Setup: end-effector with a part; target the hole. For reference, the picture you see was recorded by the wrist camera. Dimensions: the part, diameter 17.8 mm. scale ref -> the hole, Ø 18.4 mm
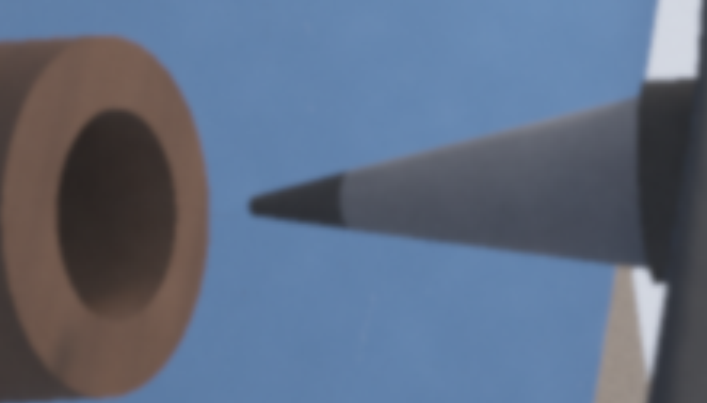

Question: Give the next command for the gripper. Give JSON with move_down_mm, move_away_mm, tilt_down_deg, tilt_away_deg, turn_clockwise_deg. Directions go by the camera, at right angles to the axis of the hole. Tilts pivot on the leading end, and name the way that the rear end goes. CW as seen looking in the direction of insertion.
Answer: {"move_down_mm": 0.0, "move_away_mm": 0.1, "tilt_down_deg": 0, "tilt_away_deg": 0, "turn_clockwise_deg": 0}
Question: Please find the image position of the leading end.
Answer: (253, 206)
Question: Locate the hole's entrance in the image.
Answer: (121, 213)
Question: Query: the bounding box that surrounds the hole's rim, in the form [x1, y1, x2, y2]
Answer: [55, 107, 176, 320]
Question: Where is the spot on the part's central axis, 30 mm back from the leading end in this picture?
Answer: (599, 184)
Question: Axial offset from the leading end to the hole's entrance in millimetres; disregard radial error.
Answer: 11 mm
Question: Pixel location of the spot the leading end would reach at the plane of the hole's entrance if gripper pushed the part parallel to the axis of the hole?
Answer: (121, 214)
